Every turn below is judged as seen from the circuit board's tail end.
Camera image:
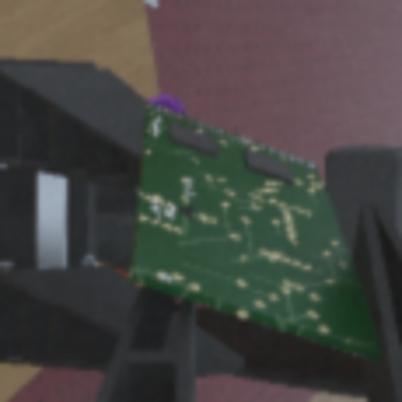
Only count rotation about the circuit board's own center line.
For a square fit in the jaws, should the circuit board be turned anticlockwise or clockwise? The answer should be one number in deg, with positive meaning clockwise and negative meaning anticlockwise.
-23
